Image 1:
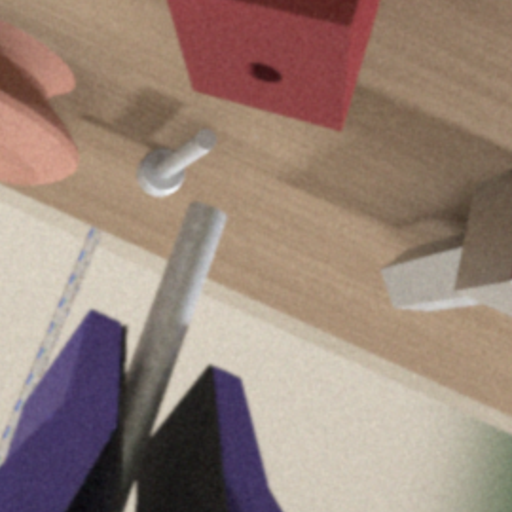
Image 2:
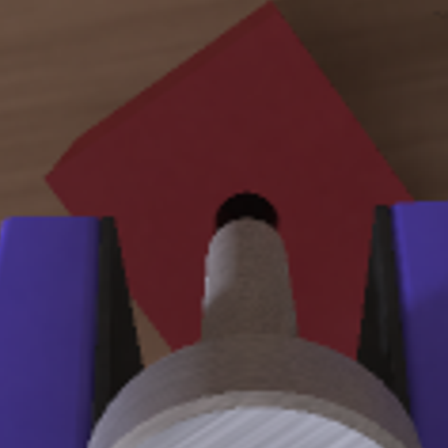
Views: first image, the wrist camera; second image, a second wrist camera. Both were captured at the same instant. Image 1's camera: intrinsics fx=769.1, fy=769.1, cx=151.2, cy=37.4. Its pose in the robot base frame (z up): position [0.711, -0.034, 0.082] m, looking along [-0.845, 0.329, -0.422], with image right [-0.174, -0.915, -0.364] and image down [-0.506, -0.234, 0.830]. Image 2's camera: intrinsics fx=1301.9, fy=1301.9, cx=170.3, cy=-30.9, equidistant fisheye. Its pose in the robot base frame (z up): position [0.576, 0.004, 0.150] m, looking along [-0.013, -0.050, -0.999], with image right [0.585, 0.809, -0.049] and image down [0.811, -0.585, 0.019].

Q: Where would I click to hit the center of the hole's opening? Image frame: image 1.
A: [263, 72]
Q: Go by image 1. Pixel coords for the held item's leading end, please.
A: [208, 210]
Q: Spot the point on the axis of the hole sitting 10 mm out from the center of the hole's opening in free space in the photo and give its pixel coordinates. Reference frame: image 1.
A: [244, 126]
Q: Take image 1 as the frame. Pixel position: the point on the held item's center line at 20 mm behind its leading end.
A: [161, 340]
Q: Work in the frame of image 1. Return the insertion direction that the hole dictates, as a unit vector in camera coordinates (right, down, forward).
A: [0.36, -0.83, 0.42]
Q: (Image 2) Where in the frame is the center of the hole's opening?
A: [246, 224]
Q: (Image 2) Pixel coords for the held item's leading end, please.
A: [246, 256]
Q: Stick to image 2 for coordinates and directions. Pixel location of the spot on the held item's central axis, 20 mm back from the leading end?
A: [249, 331]
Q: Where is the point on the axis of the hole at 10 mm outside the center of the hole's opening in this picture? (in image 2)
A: [247, 248]
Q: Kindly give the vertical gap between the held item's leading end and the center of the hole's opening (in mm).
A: 24
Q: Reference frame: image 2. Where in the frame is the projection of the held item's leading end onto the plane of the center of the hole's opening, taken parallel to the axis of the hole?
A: [244, 197]
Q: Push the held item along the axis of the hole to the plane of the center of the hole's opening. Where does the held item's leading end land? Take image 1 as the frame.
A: [256, 77]
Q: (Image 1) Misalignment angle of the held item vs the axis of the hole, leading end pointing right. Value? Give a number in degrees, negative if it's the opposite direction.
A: 0.0
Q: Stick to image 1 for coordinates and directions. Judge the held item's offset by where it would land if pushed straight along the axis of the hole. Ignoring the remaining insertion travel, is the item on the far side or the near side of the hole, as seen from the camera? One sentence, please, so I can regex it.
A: It is on the far side.
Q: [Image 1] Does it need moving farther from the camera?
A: No.
